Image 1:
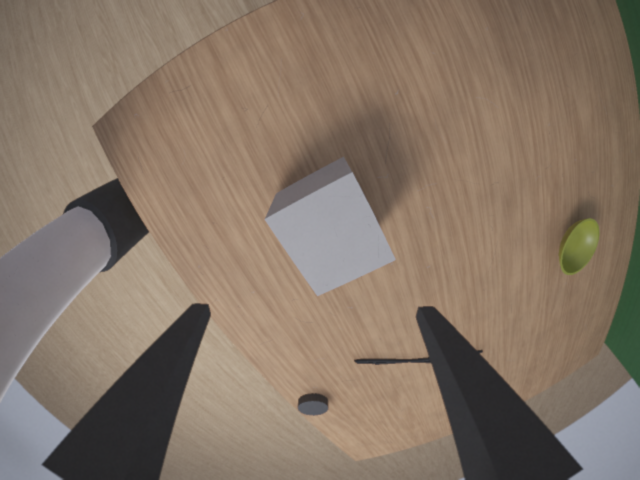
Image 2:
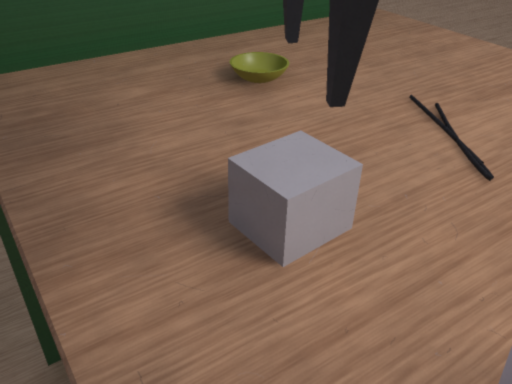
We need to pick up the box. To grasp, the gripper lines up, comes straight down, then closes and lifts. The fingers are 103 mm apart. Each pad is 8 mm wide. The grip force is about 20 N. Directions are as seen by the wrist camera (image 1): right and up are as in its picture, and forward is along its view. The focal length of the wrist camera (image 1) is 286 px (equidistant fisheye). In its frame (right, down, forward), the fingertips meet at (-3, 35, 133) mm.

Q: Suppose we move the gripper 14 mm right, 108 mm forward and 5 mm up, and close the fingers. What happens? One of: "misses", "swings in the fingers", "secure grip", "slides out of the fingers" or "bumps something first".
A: slides out of the fingers
